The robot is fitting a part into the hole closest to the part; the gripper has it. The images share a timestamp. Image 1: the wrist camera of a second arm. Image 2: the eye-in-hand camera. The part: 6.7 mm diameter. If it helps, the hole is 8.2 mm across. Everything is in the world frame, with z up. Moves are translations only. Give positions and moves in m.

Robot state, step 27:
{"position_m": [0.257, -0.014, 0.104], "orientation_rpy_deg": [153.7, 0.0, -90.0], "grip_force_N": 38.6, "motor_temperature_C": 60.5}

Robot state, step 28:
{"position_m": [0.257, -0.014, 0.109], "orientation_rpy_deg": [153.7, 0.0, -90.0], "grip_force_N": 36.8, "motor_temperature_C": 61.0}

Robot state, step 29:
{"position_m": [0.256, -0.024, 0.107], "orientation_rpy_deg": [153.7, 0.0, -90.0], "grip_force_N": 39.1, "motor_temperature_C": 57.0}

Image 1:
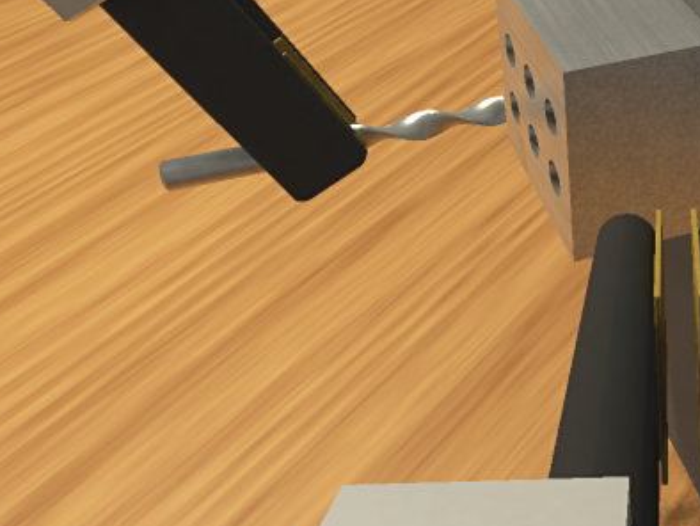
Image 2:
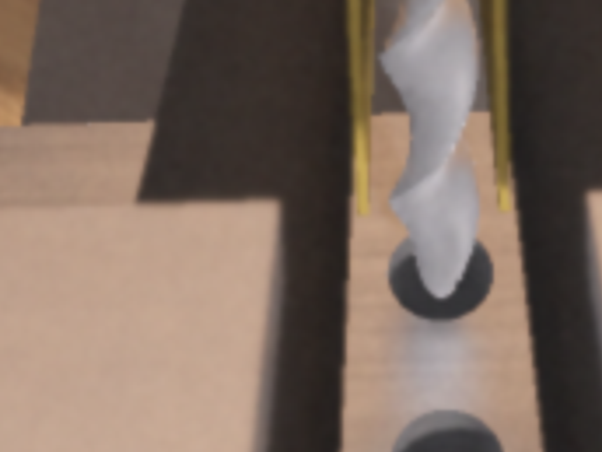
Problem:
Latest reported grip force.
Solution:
39.1 N
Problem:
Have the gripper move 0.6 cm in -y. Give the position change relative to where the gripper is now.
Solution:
[0.000, -0.006, 0.000]
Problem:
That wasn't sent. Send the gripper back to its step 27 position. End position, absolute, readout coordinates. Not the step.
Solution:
[0.257, -0.014, 0.104]
